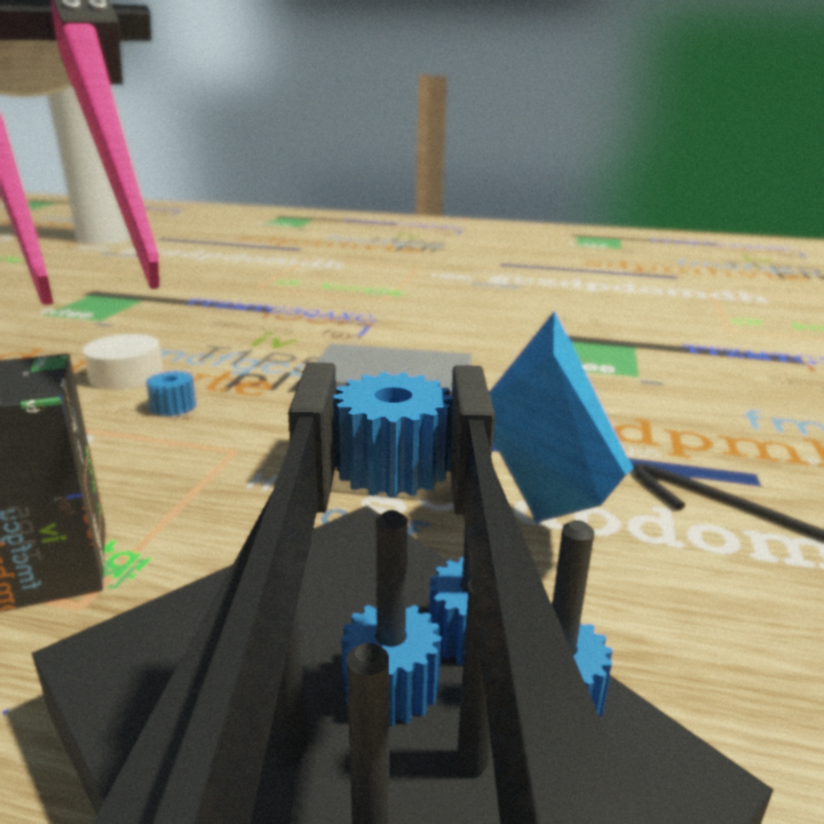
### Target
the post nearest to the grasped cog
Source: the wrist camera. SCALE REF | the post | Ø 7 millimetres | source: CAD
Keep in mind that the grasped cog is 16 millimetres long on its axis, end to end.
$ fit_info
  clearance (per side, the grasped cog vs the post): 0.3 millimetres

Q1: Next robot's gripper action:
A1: It's lined up and straight, so guide it straight on.
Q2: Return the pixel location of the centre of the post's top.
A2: (391, 514)
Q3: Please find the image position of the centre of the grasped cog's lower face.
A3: (392, 467)
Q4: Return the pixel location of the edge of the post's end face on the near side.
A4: (391, 520)
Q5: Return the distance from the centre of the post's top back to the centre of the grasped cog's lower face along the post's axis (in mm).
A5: 12
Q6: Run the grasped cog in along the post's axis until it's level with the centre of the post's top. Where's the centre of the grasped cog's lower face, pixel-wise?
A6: (392, 514)
